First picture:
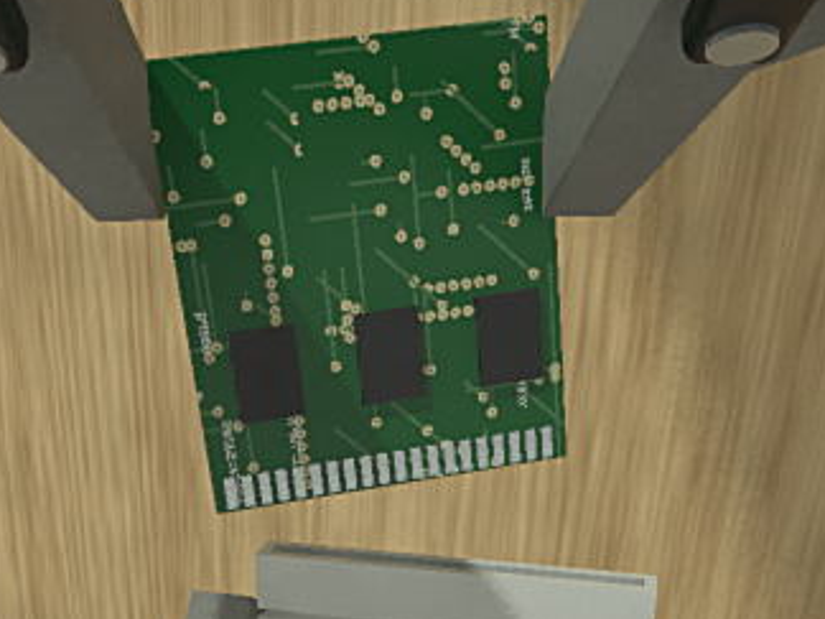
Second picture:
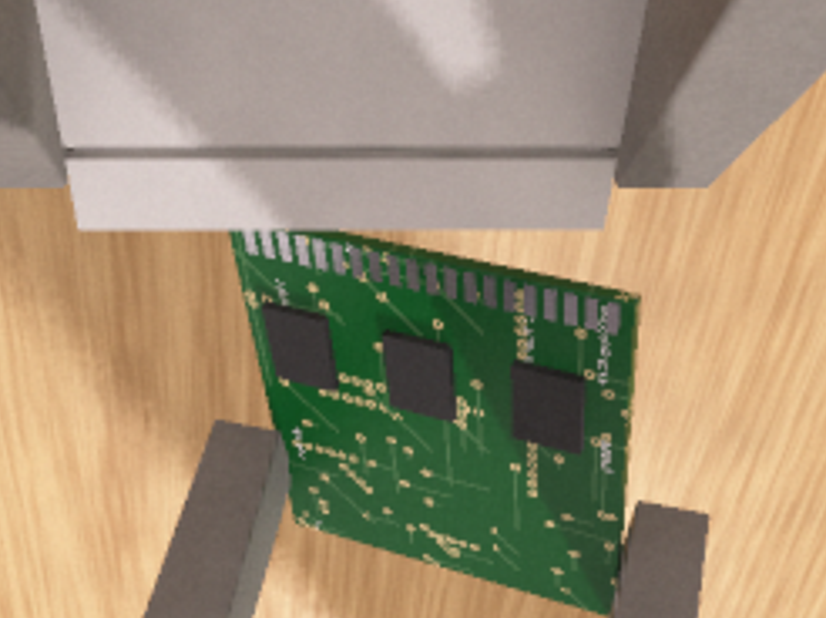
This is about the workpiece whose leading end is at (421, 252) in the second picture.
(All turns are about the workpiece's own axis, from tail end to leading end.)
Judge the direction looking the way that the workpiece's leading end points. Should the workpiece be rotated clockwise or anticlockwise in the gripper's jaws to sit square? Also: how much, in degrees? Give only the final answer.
11.1° clockwise
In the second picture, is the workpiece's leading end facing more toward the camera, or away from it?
toward
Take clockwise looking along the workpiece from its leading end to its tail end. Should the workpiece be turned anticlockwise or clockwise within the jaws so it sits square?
anticlockwise
